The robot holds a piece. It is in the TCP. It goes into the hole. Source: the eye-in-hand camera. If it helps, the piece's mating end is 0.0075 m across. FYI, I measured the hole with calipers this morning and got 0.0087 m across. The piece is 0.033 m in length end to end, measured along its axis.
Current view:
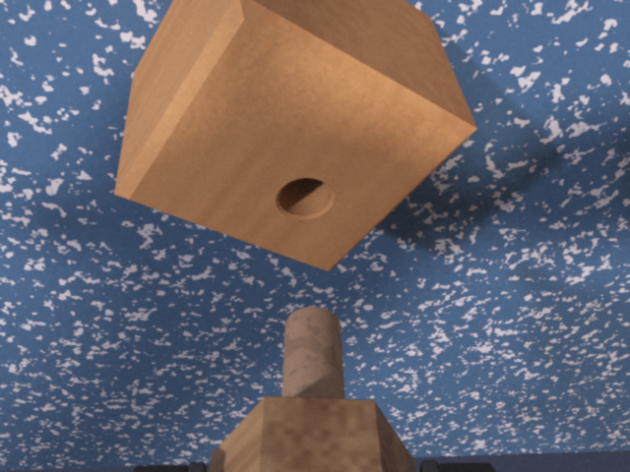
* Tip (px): (312, 327)
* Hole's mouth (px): (305, 199)
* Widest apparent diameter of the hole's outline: 53 px
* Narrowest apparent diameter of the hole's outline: 37 px
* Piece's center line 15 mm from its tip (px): (313, 418)
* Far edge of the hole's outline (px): (307, 217)
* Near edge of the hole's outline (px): (303, 180)
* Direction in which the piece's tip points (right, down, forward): [-0.01, -0.58, 0.81]
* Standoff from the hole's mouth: 25.8 mm
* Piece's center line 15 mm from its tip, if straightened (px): (324, 432)
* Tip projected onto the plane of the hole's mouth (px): (297, 193)

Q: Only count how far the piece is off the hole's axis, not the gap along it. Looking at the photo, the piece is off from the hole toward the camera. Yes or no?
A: Yes

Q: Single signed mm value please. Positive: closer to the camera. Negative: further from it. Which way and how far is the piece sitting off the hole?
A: 1.5

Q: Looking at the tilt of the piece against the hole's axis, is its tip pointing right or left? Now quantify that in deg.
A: 4° right

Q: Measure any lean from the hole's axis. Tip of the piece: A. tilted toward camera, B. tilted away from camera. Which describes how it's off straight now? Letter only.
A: B

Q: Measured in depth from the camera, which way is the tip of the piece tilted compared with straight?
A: Away from the camera
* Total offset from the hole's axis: 1.9 mm
